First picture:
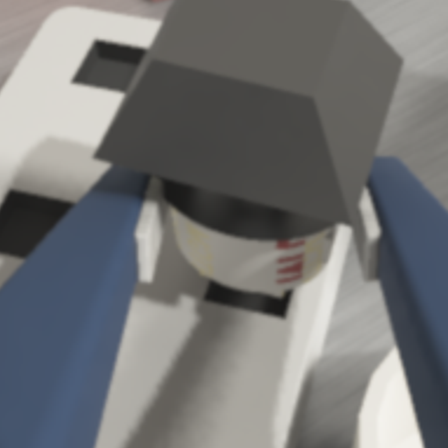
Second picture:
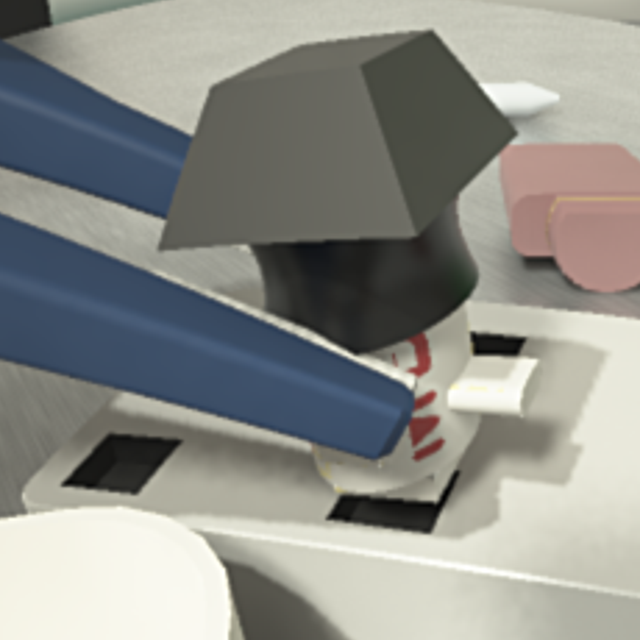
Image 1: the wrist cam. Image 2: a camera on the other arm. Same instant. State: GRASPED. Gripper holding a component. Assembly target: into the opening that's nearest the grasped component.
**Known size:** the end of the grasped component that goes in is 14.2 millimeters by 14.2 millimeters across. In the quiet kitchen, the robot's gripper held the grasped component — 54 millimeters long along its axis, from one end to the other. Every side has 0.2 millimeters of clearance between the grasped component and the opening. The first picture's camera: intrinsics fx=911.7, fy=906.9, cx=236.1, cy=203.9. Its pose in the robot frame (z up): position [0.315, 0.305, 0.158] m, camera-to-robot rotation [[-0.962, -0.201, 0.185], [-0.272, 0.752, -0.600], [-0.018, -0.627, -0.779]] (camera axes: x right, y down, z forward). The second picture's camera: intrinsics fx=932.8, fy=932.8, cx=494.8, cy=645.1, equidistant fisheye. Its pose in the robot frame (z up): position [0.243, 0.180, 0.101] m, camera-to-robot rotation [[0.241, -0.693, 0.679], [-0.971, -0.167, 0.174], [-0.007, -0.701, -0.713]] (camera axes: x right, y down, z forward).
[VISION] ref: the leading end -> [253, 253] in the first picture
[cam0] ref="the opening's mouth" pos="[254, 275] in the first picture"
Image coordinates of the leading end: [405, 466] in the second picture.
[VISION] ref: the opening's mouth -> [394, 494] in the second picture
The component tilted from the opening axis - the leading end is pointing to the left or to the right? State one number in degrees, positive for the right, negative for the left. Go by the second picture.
5.6
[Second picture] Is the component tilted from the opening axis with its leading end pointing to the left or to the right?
Right
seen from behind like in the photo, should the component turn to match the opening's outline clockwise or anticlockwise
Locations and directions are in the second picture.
anticlockwise
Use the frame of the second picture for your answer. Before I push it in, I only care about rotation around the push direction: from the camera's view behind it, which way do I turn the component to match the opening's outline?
Counterclockwise
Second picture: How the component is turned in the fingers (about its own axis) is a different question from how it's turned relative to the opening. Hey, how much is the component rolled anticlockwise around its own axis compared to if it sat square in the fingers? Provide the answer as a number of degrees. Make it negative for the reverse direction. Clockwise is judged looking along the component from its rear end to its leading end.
-17.9
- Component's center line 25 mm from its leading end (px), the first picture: [253, 168]
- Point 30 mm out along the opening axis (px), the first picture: [254, 161]
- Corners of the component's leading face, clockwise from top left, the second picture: [378, 436], [469, 441], [436, 501], [339, 493]
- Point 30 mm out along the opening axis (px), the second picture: [377, 289]
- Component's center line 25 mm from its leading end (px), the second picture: [371, 295]
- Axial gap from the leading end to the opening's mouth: 4.3 mm
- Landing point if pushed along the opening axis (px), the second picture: [407, 492]
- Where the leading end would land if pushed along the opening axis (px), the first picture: [253, 267]
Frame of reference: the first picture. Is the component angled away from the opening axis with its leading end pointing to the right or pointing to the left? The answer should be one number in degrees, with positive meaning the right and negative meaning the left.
-0.2
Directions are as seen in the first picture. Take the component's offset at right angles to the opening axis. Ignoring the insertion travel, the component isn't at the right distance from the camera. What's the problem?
It's too far from the camera.
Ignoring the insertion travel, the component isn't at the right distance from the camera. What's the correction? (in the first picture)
Bring it closer to the camera.
